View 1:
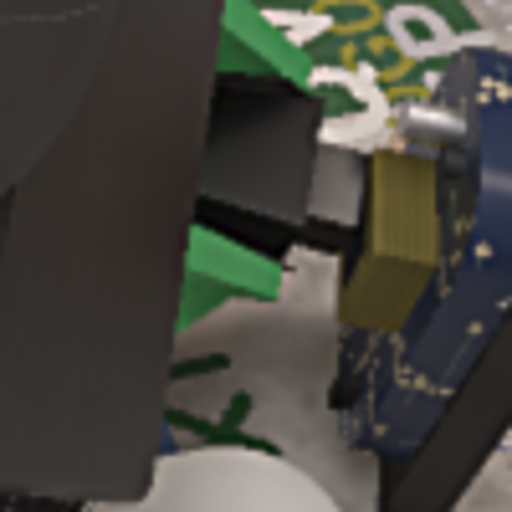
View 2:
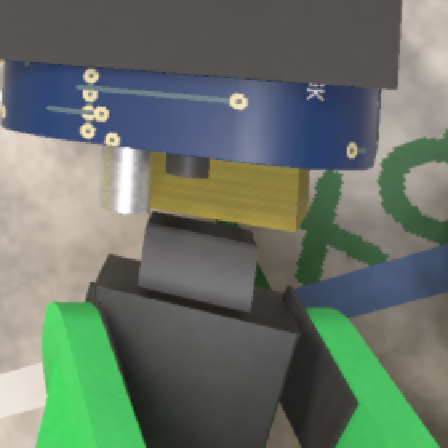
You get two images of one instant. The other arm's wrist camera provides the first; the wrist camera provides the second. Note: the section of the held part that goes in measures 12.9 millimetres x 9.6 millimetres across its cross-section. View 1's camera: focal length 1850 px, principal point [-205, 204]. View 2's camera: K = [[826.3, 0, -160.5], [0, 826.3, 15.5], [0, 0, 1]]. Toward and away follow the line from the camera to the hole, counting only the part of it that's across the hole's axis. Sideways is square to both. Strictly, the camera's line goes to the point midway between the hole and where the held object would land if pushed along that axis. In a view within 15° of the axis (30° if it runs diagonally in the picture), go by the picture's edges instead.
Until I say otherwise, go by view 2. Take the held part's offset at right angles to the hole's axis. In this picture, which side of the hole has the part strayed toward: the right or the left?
It has strayed toward the left.

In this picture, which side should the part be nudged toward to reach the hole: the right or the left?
It should be nudged toward the right.

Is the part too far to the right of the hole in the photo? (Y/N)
N

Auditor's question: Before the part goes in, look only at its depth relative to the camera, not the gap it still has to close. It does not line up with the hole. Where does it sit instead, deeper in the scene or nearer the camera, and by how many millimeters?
Nearer the camera, 5 mm

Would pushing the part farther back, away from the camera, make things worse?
No

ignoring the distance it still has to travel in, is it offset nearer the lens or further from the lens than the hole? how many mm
nearer the lens, 5 mm

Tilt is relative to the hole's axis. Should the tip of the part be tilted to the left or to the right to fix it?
The tip should be tilted to the left.

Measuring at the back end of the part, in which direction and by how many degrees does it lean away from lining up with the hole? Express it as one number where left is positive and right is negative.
+4°

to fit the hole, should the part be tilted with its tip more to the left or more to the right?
left
